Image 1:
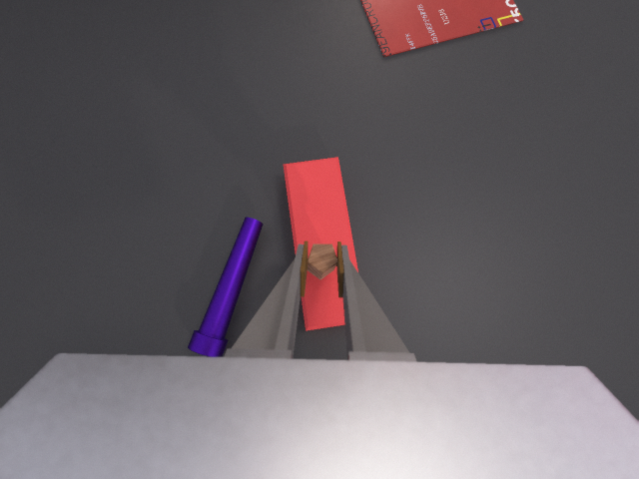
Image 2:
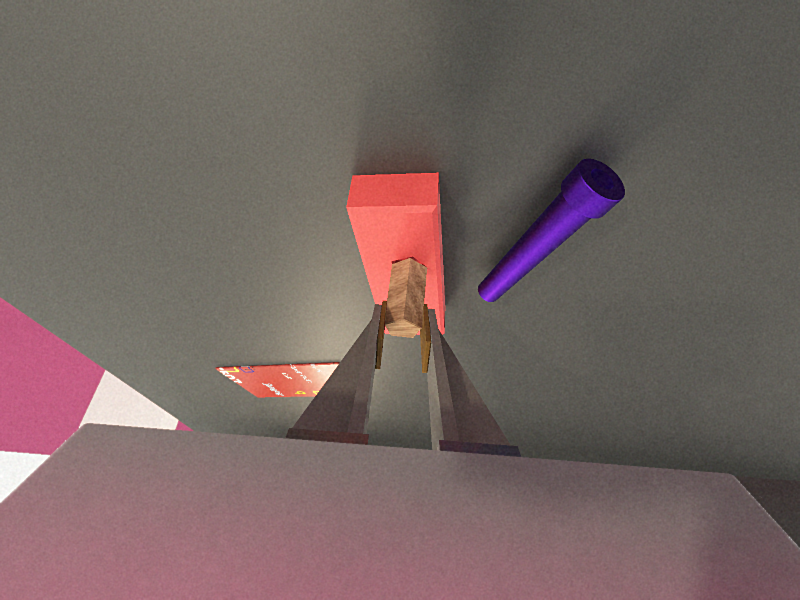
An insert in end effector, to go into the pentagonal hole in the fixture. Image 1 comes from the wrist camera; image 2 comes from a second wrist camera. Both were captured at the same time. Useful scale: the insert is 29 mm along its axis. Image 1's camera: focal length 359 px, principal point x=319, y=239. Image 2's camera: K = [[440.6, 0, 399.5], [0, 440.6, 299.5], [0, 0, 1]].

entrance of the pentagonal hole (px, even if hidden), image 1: x=321, y=262
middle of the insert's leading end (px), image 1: x=320, y=266
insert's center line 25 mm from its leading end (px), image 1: x=322, y=258
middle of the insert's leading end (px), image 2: x=409, y=268
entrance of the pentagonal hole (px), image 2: x=408, y=268
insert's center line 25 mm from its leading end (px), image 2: x=403, y=321
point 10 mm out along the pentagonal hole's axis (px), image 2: x=406, y=287
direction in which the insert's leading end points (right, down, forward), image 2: [0.10, -0.84, 0.54]
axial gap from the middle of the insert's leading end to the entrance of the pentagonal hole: 2.0 mm
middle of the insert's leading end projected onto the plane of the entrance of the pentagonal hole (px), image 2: x=409, y=264
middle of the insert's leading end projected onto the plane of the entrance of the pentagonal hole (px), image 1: x=320, y=266
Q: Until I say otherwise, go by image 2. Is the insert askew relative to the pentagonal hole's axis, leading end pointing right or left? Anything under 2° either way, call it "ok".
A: ok
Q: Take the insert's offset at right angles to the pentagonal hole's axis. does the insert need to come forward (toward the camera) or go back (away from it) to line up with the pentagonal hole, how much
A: back, 2.4 mm
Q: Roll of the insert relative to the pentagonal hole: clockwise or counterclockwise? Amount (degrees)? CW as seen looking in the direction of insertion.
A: counterclockwise, 10°
